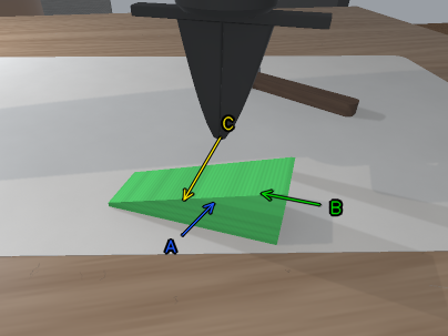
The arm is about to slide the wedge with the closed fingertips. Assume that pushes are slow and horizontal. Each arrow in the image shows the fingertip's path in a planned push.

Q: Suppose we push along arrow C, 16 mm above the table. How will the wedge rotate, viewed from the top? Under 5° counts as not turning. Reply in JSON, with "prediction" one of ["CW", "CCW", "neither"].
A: {"prediction": "CCW"}
